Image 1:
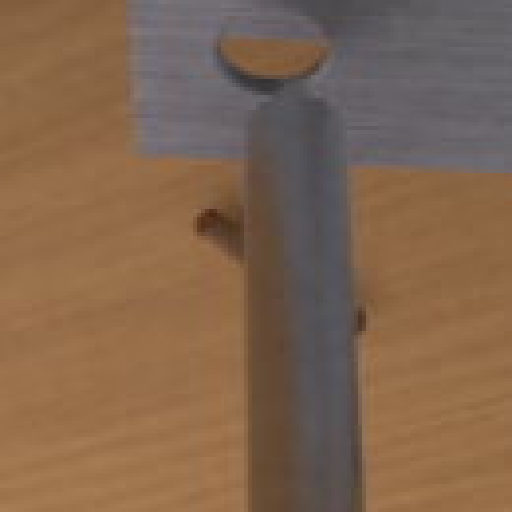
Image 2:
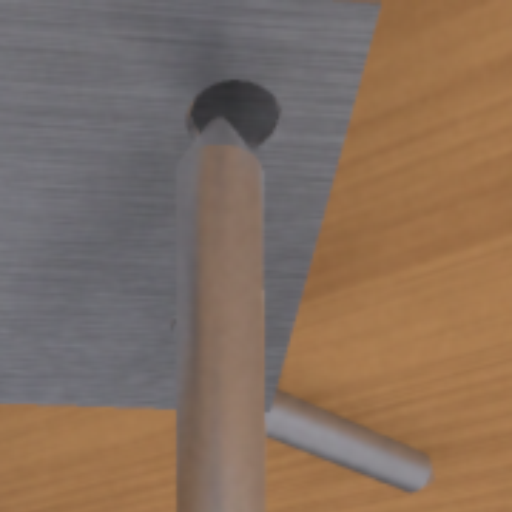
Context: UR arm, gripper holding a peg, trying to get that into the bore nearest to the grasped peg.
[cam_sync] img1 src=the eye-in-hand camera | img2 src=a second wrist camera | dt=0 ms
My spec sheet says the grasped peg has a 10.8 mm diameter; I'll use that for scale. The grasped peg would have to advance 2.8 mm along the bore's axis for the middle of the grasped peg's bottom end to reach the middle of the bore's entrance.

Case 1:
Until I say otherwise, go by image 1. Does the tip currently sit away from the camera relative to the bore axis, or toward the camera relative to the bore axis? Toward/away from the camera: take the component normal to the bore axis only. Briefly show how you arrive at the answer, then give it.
Image 1: tip at [293, 90], bore at [273, 53]
Image 2: tip at [219, 124], bore at [234, 121]
Let g be the gap along the axis, d the offset away from image 1's camera, and s the offset to the right in image 1
s ≈ 2.0 mm
In image 1 it looks 3.6 mm out along the axis: 0.76 g + 0.65 d - 0.01 s = 3.6
In image 2 it looks 0.3 mm out along the axis: 0.71 g - 0.7 d - 0.03 s = 0.3
Solving: g = 2.8 mm, d = 2.3 mm
Answer: Away

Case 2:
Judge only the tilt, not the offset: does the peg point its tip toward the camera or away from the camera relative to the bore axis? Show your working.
If it were straight, the peg would be seen about 51° from end-on
It's seen about 43° from end-on
Its rear end leans 51 - 43 = 8° toward the camera, so its tip points away from the camera
Answer: Away

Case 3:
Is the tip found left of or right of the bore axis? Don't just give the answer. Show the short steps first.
Tip at [293, 90], bore at [273, 53]
Gap along the axis ≈ 2.8 mm
Pushed straight in, it lands at [292, 68]
Its miss has a component of 19.4 px right
Scale that way ≈ 9.53 px/mm
Offset = 19.4 / 9.53 = 2.0 mm
Answer: Right

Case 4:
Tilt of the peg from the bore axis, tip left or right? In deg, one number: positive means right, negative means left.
-1
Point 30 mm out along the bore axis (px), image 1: [276, 310]
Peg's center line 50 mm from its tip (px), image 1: [305, 499]
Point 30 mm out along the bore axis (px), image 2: [239, 324]
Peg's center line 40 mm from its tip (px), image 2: [220, 431]
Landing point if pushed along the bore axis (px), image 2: [218, 106]
